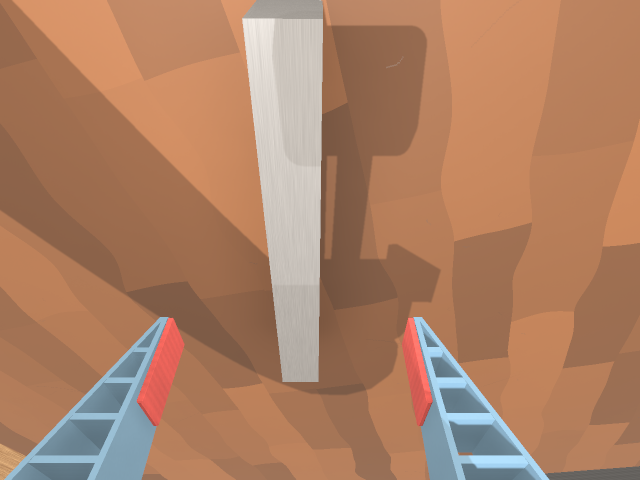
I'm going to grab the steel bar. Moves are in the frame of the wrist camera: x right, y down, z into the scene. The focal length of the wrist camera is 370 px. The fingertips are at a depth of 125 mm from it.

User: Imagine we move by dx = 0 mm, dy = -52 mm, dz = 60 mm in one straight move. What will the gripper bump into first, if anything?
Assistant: The table
